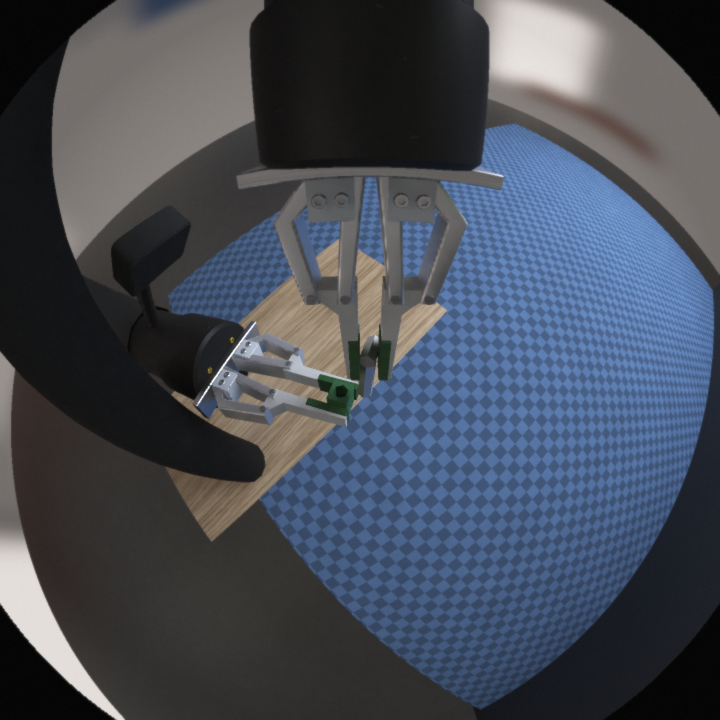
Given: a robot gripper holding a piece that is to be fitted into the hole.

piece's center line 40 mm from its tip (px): (369, 350)
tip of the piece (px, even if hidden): (365, 392)
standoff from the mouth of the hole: 5 mm

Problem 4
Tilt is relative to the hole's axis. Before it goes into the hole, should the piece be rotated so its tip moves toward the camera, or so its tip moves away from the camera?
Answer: It should be rotated so its tip moves away from the camera.

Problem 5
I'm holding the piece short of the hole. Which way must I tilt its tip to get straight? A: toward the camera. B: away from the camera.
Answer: B

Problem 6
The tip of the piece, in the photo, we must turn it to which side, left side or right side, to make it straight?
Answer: right

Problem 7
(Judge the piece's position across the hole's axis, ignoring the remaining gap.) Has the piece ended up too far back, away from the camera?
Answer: No

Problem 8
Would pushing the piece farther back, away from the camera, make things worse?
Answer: No
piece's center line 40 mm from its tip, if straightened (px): (367, 354)
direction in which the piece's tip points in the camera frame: [-0.05, 0.67, 0.74]

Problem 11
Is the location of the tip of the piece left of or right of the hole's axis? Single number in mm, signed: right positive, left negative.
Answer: 17

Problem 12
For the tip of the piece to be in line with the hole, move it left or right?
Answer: left
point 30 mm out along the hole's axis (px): (338, 364)
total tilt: 4°
